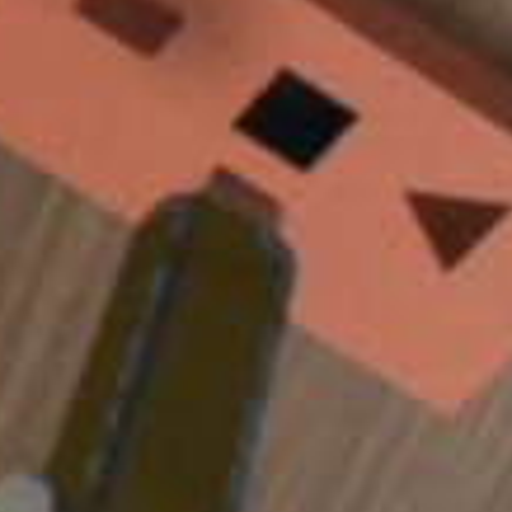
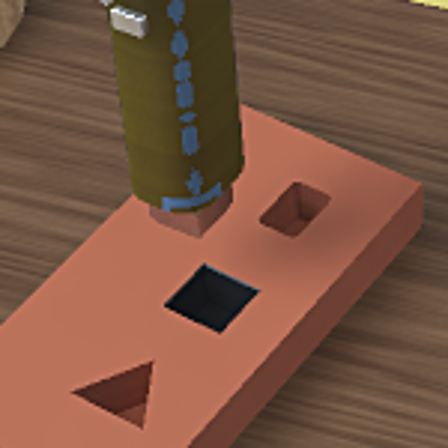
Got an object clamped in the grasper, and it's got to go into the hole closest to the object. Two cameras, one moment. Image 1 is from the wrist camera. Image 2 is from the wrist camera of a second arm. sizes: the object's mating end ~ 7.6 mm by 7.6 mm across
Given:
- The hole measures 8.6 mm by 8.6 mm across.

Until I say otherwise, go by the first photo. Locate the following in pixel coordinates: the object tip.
[230, 203]
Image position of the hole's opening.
[294, 121]
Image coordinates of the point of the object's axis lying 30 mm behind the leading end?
[151, 462]
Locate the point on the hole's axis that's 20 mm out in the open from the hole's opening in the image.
[267, 266]
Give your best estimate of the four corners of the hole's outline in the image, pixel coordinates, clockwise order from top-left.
[284, 68], [358, 116], [305, 173], [231, 126]
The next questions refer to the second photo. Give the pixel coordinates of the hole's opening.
[212, 298]
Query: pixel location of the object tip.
[192, 217]
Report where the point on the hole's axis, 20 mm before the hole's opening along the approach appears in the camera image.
[200, 186]
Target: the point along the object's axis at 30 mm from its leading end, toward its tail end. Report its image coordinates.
[171, 25]
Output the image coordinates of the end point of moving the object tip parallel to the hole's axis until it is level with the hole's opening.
[198, 272]
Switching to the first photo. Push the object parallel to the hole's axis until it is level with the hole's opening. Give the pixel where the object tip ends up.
[246, 133]
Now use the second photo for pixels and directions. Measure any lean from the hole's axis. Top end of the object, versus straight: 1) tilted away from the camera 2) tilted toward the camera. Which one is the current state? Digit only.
1
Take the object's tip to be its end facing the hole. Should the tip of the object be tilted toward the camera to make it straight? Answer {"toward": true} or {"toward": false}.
{"toward": false}
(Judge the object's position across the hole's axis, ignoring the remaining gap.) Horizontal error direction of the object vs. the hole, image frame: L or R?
L
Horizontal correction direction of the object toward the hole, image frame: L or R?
R
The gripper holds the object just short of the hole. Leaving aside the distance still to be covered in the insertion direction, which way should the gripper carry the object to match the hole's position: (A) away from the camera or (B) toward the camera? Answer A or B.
B
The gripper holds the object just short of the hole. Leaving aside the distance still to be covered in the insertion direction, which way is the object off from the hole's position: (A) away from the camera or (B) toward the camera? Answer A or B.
A
